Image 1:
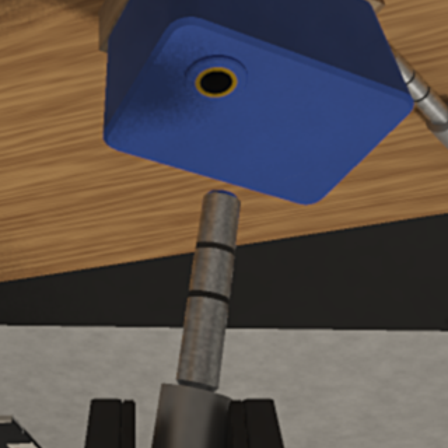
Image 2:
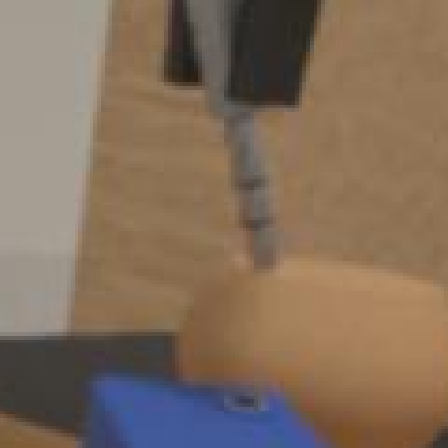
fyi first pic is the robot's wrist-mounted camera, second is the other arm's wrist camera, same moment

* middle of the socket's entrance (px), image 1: [216, 82]
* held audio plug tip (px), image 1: [222, 194]
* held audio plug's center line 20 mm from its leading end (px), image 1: [205, 319]
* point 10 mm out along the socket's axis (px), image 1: [220, 119]
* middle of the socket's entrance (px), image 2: [245, 402]
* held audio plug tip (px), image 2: [267, 267]
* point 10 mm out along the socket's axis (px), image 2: [255, 354]
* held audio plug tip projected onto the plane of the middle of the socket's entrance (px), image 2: [241, 400]
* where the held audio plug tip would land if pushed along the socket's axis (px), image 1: [209, 83]
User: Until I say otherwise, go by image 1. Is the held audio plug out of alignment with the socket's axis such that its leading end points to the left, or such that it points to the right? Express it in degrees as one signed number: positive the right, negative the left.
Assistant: 14
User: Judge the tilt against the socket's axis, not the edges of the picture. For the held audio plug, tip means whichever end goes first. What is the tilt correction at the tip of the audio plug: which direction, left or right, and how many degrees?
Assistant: Left, 14°
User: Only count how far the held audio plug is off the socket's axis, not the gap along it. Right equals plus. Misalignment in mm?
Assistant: -1.3 mm
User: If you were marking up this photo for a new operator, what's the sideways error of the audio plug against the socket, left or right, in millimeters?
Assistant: Left, 1.3 mm
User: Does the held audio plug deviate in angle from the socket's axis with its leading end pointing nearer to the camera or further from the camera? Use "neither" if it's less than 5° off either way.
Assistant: nearer
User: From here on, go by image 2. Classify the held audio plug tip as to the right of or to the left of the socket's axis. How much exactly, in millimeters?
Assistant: 1.0 mm left
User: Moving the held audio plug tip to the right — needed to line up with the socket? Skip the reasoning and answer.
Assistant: yes
